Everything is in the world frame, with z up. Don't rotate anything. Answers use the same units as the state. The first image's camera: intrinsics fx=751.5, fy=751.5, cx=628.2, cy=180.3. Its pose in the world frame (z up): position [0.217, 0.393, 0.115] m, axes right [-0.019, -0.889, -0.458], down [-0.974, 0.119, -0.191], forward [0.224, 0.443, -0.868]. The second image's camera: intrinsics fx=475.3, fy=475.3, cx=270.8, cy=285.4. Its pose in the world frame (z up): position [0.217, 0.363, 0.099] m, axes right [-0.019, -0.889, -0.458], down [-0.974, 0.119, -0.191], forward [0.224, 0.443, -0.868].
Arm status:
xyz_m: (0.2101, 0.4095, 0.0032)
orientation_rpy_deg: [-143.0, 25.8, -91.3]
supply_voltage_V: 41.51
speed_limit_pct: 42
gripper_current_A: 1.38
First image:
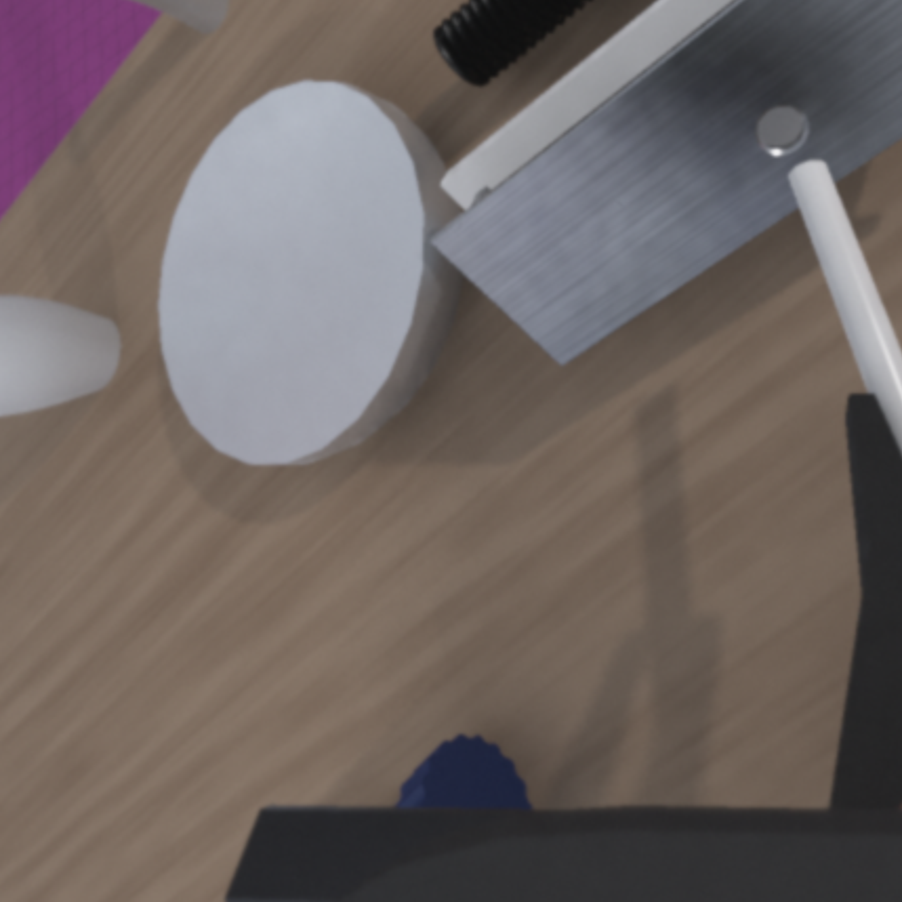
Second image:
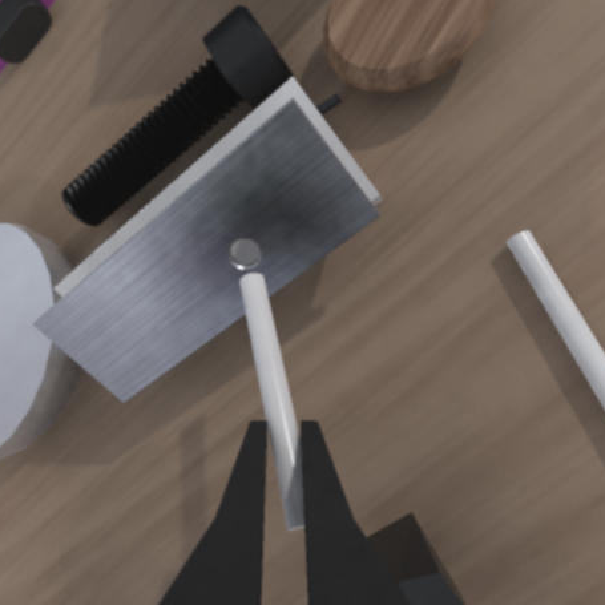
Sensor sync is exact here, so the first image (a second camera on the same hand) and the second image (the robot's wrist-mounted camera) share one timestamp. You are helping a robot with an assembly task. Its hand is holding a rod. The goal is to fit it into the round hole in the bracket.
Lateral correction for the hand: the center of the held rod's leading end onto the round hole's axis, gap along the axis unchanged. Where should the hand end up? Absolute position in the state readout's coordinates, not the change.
(0.2124, 0.4109, 0.0058)
